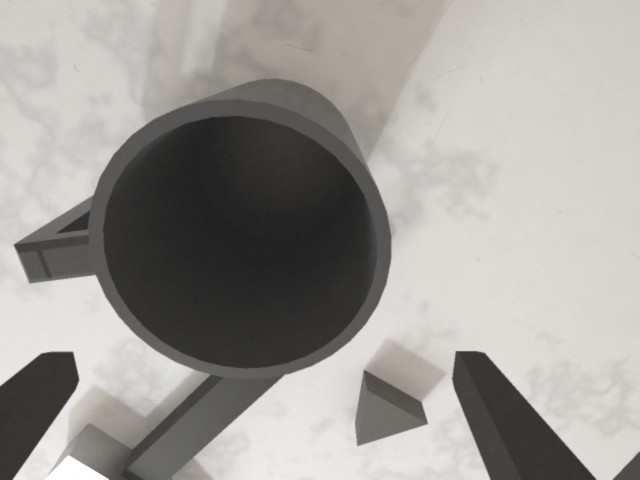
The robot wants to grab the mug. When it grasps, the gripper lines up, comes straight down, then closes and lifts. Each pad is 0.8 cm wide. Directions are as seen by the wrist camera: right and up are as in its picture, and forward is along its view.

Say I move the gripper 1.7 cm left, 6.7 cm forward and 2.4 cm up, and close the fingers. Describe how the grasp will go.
A finger hits the mug on the way in.

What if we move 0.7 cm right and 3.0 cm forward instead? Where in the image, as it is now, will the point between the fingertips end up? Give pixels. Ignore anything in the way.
[304, 334]

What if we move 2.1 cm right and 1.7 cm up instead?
[374, 280]

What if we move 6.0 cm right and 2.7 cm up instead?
[569, 230]

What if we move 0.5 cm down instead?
[265, 389]
